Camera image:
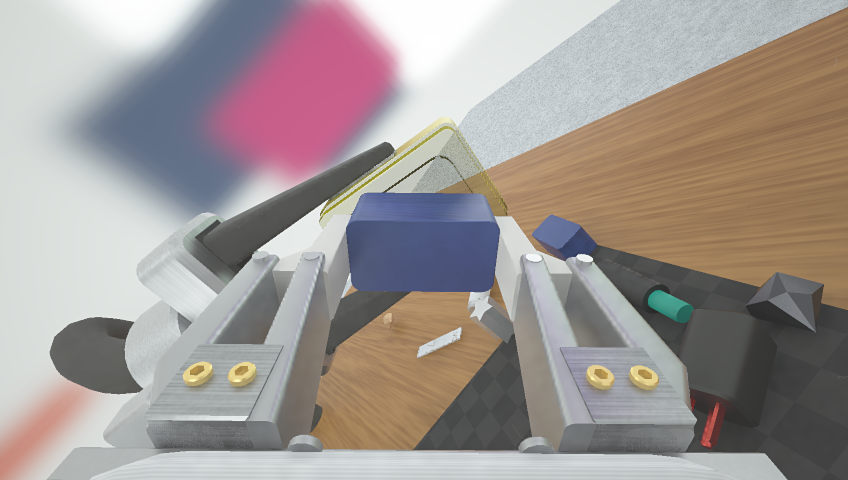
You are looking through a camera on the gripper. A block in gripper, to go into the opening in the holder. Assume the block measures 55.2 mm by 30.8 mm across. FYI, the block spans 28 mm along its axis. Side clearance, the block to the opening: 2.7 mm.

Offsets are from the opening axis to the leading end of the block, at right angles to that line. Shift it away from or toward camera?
Away
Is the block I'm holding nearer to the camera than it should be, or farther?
It's nearer than it should be.
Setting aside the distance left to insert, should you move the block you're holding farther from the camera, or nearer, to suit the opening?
Farther
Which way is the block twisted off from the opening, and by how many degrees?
Clockwise, 36°
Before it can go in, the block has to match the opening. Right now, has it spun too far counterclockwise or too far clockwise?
clockwise
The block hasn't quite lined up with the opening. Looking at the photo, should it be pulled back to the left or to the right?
It should be pulled back to the left.
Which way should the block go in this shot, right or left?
It should go left.
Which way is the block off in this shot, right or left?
It's off to the right.
